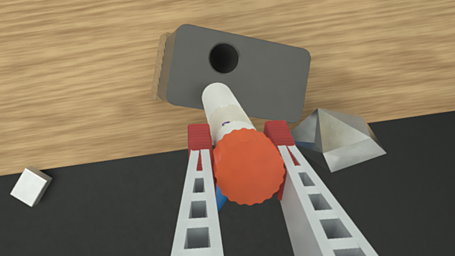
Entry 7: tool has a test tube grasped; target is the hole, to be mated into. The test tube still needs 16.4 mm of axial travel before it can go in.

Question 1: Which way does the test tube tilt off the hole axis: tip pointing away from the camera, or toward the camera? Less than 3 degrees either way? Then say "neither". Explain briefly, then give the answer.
Tip at (216, 97)
50 mm back along its center line: (228, 123)
If it were straight, that would be at (245, 102)
The difference has a component of 17.2 px toward the camera
At about 2.13 px/mm, that's 17.2 / 2.13 = 8.1 mm
Its tail end leans asin(8.1 / 50) = 9° that way, so its tip points away from the camera
Answer: away
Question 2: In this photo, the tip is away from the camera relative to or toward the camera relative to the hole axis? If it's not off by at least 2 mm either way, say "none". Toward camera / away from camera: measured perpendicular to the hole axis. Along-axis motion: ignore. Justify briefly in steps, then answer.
Tip at (216, 97), hole at (224, 58)
Gap along the axis ≈ 16.4 mm
Pushed straight in, it lands at (210, 96)
Its miss has a component of 16.1 px toward the camera
Scale that way ≈ 1.53 px/mm
Offset = 16.1 / 1.53 = 10.5 mm
Answer: toward
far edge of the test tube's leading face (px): (230, 96)
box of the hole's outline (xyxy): [210, 43, 239, 73]
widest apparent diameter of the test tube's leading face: 27 px
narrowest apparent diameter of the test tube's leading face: 26 px
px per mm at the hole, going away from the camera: 1.5
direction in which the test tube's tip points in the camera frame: [-0.08, -0.22, 0.97]
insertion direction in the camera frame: [-0.24, -0.03, 0.97]
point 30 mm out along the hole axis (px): (239, 54)
